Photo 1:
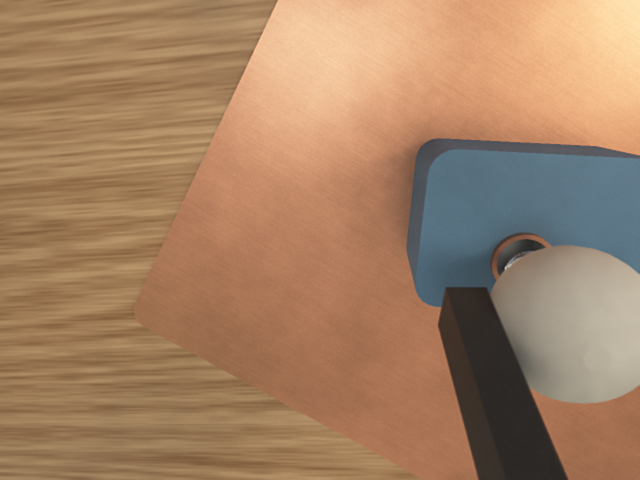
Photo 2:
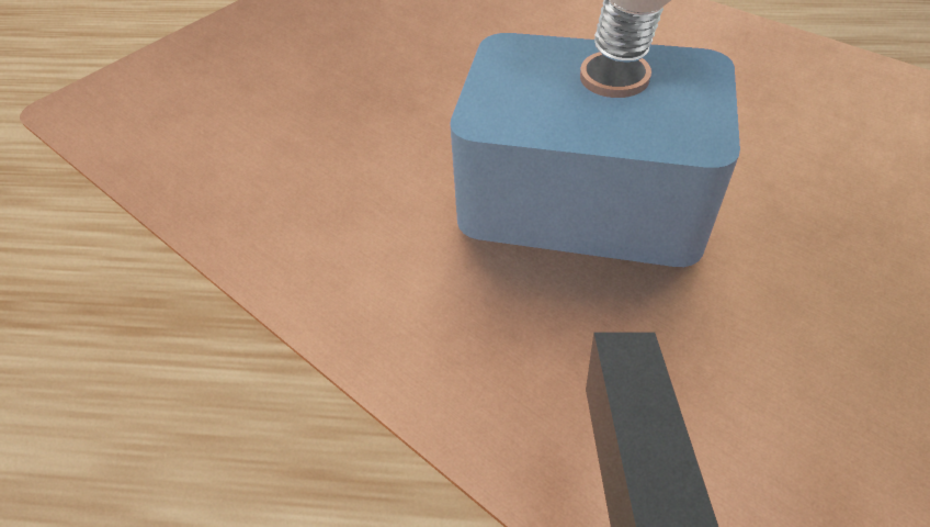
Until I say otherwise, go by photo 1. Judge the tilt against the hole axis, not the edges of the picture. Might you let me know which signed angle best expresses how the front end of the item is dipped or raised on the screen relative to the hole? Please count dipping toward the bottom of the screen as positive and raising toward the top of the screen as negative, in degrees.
+5°
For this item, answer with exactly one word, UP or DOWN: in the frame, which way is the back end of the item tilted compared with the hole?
UP
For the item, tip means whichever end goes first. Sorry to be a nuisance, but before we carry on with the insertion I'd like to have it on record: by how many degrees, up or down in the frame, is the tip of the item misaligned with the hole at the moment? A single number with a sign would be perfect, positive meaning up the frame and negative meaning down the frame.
-5°
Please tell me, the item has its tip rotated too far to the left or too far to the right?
Too far to the right.
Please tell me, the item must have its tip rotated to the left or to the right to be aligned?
To the left.
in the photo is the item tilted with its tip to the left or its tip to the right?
right
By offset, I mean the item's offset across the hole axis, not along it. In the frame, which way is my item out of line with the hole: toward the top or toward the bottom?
bottom
